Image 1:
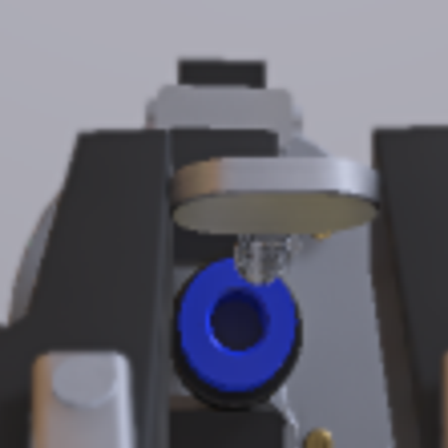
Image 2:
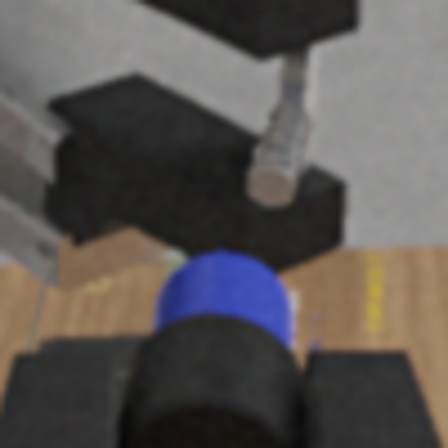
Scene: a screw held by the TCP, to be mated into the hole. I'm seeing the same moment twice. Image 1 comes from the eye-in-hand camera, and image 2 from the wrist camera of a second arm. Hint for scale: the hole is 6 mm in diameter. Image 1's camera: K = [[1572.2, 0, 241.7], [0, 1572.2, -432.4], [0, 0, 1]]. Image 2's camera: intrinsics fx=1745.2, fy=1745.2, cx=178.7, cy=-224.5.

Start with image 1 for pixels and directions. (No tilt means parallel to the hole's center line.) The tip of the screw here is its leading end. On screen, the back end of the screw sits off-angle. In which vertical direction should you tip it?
Down
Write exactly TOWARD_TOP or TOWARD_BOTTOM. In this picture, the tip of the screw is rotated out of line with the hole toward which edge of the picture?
TOWARD_BOTTOM
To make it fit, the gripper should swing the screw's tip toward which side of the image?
Right
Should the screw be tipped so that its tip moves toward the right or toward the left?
Its tip should move toward the right.
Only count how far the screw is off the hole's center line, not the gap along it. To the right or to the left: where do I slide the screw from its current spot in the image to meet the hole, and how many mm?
To the left, 2 mm
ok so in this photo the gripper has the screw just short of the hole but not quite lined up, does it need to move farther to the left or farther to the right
farther to the left
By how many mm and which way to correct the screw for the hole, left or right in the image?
2 mm left
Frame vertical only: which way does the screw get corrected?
Toward the bottom
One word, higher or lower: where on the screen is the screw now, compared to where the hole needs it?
higher
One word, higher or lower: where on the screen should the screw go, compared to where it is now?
lower
